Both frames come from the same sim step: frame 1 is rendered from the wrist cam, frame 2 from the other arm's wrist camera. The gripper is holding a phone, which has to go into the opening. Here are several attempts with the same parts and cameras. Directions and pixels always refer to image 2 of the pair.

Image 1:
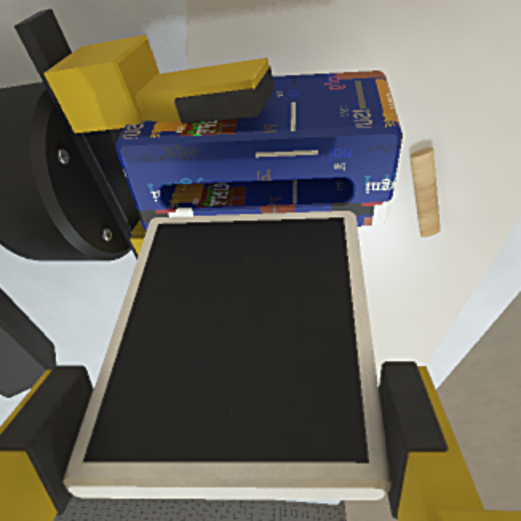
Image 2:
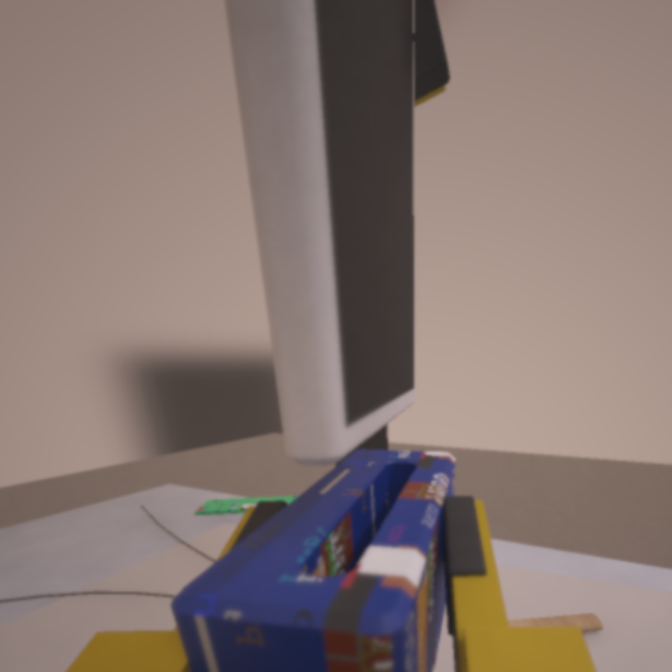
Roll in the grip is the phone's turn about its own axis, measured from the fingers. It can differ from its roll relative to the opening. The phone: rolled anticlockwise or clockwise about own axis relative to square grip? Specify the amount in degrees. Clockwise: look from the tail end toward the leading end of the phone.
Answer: 0.0°
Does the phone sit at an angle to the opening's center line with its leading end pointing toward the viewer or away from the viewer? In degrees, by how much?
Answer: 0.0°
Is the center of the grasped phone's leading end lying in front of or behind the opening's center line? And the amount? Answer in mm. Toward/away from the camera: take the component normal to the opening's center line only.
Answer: 0 mm
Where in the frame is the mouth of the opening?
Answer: [375, 498]

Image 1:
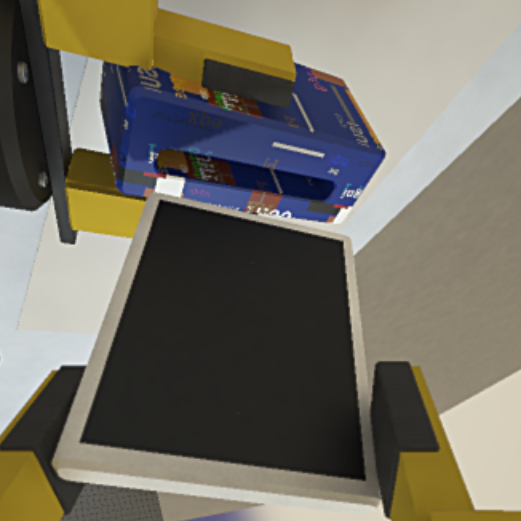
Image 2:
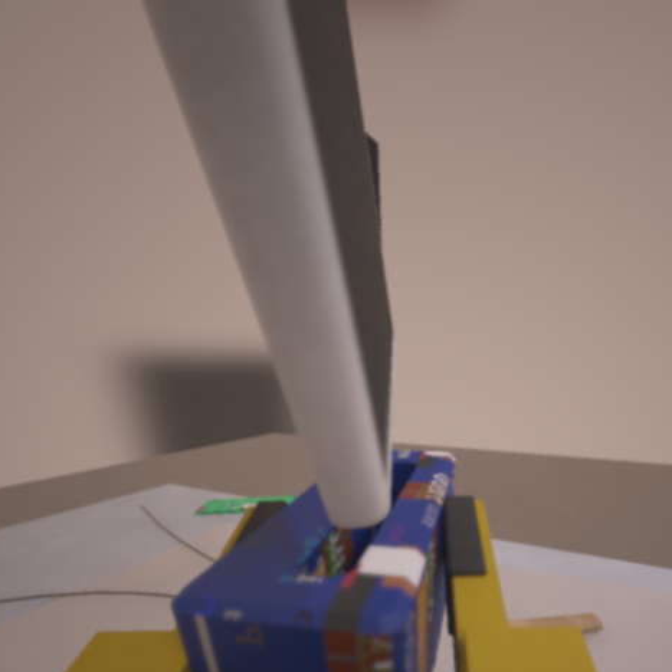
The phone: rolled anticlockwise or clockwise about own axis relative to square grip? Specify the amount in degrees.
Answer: Clockwise, 16.7°
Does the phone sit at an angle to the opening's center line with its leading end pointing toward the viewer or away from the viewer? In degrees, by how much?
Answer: Away, 19.8°
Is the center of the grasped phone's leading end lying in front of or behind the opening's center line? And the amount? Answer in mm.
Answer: In front, 6 mm
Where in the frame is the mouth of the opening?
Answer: [375, 498]

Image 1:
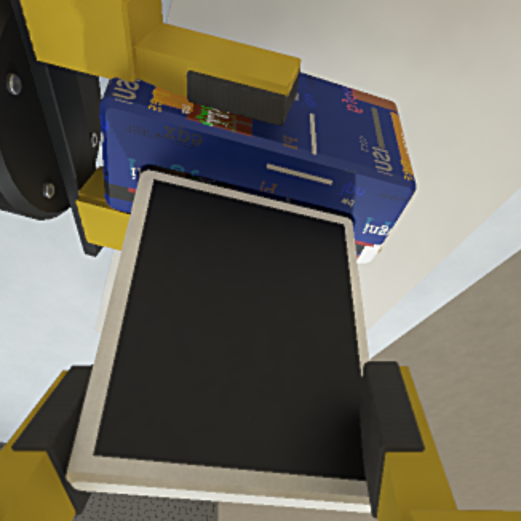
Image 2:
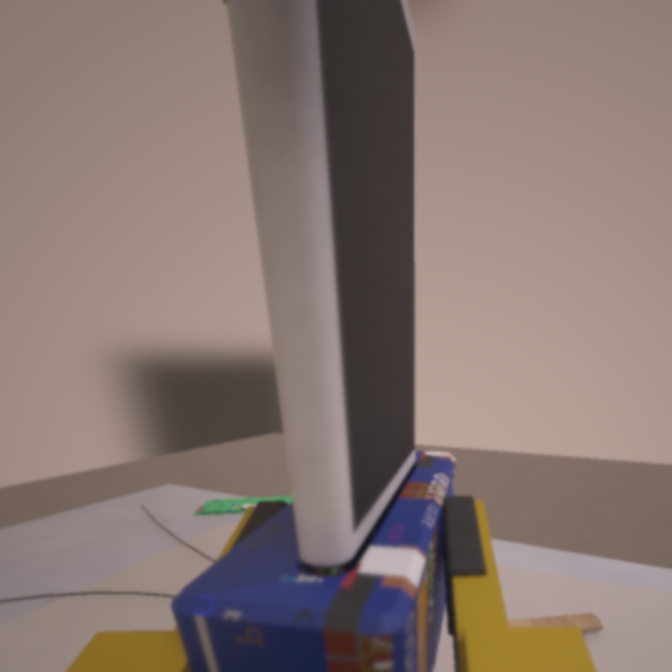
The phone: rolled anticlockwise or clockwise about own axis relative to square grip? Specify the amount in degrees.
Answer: Clockwise, 19.2°
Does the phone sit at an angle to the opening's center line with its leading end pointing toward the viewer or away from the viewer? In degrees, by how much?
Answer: 0.0°
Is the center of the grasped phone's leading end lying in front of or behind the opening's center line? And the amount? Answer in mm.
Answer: 0 mm
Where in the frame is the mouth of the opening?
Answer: [375, 498]

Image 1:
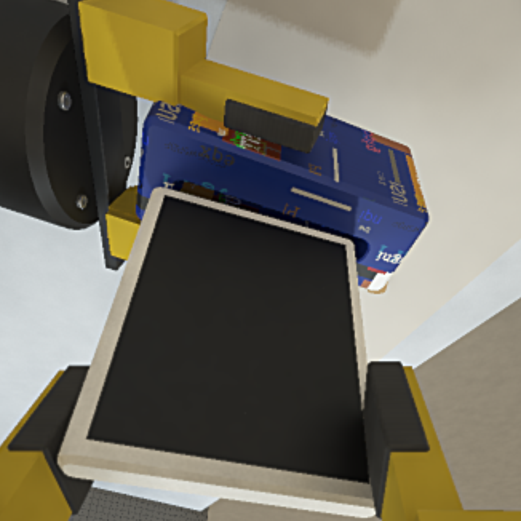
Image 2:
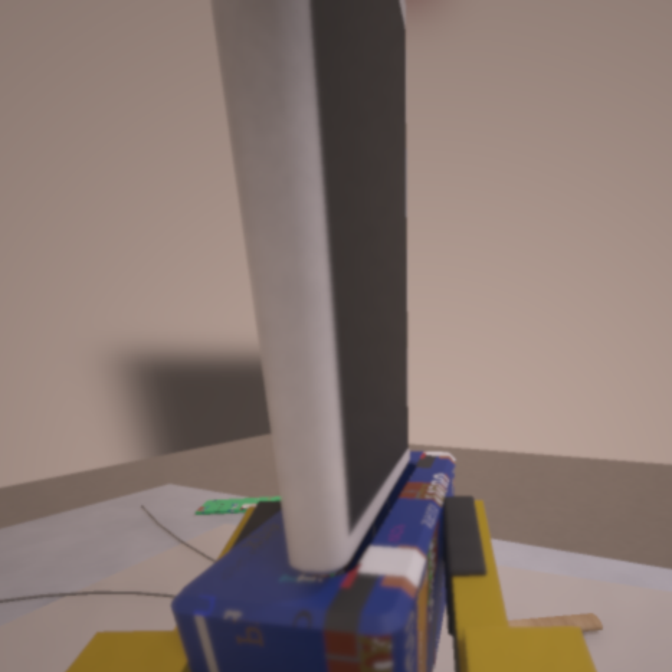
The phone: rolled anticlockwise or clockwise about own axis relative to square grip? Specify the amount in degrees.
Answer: Clockwise, 19.7°
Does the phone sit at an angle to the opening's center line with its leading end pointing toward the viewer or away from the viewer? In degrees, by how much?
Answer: Toward, 0.7°
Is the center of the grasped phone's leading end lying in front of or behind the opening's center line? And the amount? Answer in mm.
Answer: In front, 6 mm
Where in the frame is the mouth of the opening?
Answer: [375, 498]

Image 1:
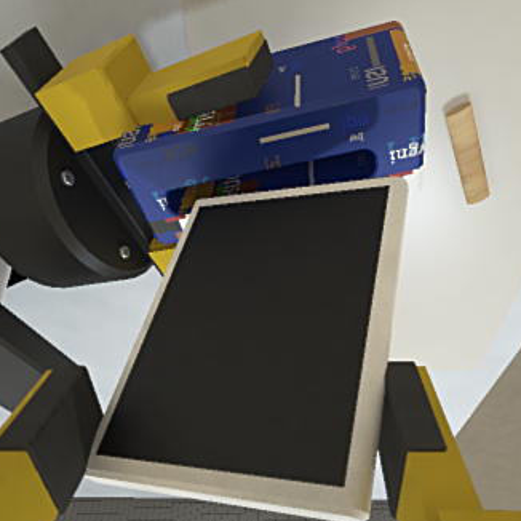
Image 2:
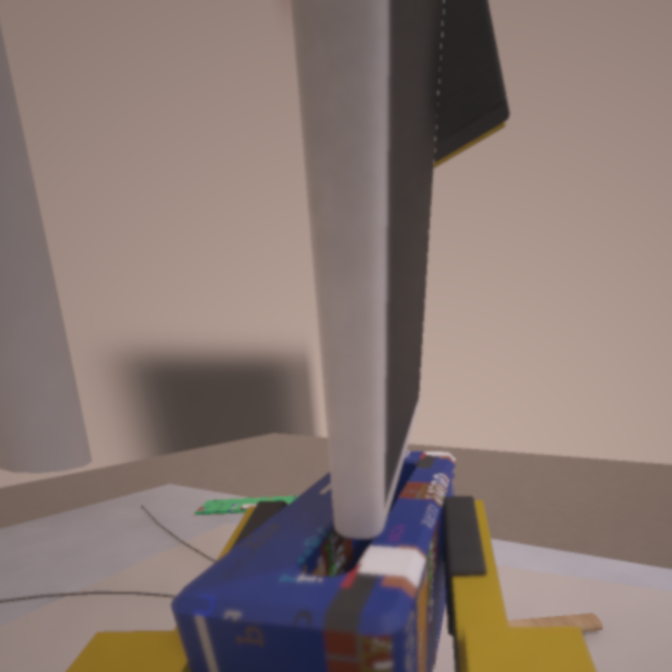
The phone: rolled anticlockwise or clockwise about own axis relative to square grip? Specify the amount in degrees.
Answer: Anticlockwise, 13.7°
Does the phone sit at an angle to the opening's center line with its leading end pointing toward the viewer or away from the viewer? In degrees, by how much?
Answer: Away, 13.4°
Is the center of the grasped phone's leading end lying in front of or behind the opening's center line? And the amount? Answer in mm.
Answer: Behind, 9 mm
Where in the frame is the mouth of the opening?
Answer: [375, 498]
